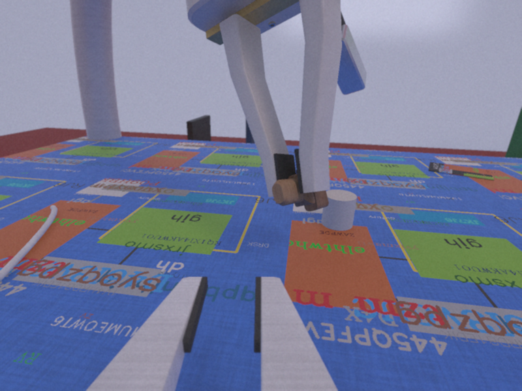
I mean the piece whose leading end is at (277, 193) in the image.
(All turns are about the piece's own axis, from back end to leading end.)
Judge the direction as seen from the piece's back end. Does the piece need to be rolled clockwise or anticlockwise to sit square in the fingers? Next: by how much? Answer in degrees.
6 deg anticlockwise

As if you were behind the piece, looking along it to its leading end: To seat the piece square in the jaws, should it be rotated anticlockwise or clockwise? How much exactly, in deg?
6 deg anticlockwise
